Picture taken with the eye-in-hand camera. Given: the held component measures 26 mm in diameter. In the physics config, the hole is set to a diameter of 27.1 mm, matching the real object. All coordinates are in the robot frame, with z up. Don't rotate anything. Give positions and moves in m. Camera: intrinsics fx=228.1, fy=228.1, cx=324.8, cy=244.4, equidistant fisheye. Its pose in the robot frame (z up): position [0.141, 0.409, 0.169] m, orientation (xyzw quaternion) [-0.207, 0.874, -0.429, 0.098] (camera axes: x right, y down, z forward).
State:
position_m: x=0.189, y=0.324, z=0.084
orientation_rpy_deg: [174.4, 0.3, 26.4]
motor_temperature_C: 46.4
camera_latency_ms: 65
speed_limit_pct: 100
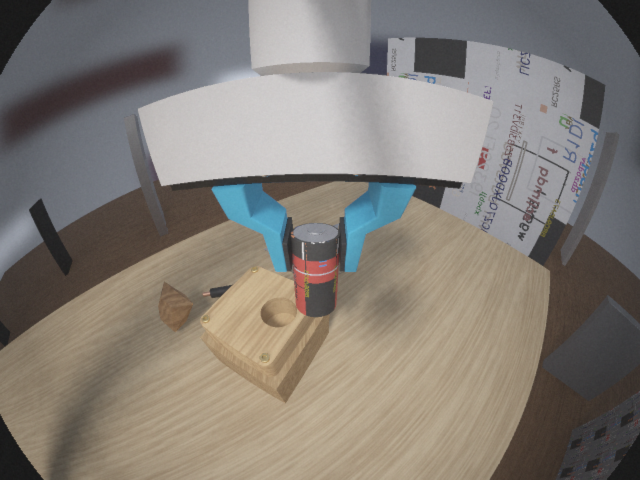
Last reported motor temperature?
46.4 C
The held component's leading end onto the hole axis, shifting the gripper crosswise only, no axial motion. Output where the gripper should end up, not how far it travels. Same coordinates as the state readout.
x=0.216, y=0.331, z=0.084
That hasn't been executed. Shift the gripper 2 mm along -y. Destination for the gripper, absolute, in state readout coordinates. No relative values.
x=0.189, y=0.322, z=0.084
